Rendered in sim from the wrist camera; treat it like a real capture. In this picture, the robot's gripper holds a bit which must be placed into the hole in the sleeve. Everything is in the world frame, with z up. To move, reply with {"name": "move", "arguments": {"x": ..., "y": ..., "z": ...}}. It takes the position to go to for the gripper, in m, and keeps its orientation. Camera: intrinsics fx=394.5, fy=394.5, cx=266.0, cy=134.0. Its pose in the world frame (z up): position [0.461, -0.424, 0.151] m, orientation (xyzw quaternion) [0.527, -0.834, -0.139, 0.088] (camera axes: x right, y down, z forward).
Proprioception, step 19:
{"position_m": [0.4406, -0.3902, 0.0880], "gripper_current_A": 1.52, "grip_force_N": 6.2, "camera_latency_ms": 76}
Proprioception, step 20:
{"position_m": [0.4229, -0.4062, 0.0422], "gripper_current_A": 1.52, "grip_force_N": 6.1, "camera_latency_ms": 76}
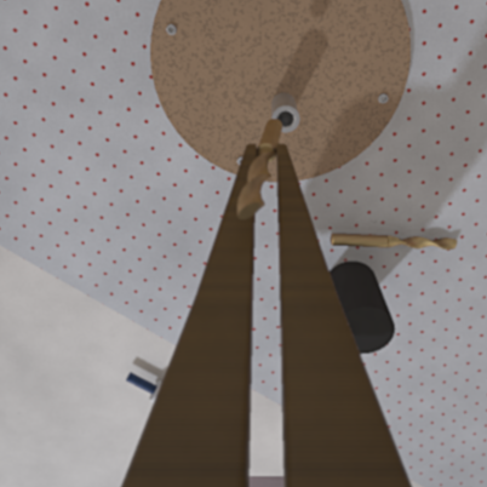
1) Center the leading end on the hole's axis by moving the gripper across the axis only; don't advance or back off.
{"name": "move", "arguments": {"x": 0.4207, "y": -0.4102, "z": 0.0422}}

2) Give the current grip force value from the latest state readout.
6.1 N

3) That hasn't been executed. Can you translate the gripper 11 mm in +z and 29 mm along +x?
{"name": "move", "arguments": {"x": 0.4519, "y": -0.4062, "z": 0.0532}}
